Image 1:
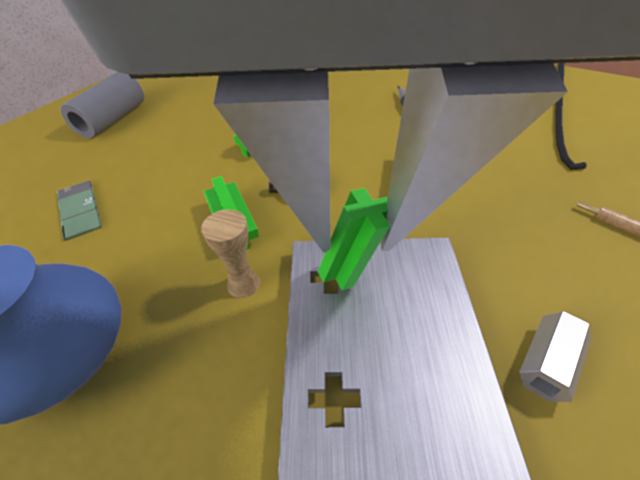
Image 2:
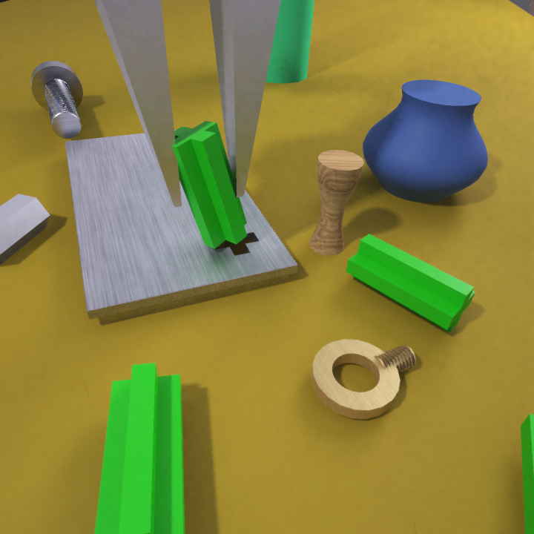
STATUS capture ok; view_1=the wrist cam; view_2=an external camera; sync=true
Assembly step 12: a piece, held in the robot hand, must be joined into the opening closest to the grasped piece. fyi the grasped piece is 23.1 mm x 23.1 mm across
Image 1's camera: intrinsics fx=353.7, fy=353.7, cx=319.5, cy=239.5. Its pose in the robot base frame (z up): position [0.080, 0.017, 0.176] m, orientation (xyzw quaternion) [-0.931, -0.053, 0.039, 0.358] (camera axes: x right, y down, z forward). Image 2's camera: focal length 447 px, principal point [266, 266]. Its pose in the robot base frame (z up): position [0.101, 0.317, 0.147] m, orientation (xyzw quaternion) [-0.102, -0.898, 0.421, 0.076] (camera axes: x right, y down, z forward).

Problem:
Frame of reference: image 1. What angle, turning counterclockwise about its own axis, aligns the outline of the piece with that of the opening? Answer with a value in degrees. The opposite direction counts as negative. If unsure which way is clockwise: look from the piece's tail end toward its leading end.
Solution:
-26

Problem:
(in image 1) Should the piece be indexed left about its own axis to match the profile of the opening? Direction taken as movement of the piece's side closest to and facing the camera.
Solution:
yes

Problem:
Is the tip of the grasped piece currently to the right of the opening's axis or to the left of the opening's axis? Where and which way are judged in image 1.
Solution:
right

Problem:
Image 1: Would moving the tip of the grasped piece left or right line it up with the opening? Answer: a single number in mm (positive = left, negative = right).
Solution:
5

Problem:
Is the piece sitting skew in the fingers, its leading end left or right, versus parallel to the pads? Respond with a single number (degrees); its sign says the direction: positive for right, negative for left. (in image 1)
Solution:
-14

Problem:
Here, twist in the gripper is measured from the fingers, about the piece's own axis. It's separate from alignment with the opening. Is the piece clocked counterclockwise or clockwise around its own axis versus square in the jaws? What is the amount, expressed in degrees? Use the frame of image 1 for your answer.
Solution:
counterclockwise, 25 deg

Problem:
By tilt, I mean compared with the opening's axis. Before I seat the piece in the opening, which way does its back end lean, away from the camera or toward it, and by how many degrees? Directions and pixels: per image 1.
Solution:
Toward the camera, by 5 degrees.

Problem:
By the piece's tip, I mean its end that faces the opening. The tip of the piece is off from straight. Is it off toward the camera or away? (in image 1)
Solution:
away

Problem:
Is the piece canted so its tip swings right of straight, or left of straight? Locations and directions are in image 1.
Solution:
Left
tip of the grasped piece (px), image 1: [338, 271]
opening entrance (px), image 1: [330, 276]
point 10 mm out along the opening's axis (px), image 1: [330, 265]
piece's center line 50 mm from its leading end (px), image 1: [367, 213]
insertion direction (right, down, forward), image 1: [0.03, 0.67, 0.74]
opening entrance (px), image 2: [234, 240]
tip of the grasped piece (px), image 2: [226, 233]
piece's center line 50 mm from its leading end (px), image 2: [194, 141]
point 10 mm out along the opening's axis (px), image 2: [234, 224]
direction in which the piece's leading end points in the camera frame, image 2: [0.21, 0.75, 0.63]
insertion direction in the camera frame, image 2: [-0.05, 0.77, 0.63]
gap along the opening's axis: 5 mm
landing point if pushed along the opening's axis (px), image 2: [226, 241]
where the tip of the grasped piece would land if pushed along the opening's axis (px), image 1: [338, 276]

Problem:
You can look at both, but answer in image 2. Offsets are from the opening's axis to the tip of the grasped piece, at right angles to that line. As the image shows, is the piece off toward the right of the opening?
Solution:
No

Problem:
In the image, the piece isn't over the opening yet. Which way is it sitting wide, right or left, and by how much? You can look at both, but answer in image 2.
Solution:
Left, 4 mm
